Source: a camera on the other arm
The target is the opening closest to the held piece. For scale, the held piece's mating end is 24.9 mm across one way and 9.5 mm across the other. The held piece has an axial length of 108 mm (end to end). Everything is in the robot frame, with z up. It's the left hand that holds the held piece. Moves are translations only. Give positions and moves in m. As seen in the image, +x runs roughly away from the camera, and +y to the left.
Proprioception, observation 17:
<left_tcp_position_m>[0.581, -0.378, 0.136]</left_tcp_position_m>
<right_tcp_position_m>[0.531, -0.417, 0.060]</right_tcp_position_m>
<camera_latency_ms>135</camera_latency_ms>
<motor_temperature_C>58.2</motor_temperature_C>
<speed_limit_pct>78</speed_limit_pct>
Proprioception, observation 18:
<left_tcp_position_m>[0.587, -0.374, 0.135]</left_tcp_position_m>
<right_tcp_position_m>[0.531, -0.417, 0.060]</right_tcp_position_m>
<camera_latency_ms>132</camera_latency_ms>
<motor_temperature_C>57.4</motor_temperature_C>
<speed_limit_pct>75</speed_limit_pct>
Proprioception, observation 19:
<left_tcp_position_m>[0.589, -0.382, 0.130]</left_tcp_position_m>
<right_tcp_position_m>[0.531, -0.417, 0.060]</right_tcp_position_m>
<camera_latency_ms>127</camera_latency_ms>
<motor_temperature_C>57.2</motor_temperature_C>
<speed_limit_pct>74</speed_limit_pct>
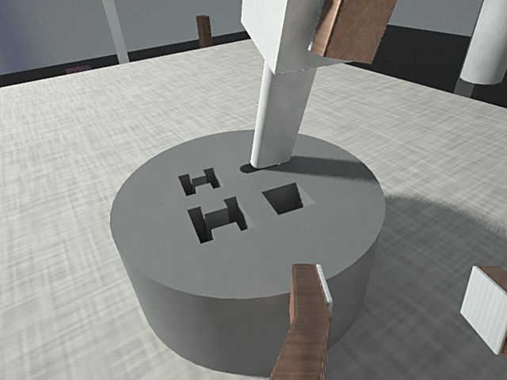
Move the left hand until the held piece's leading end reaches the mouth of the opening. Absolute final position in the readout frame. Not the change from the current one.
[0.585, -0.376, 0.128]
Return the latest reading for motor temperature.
57.2 C
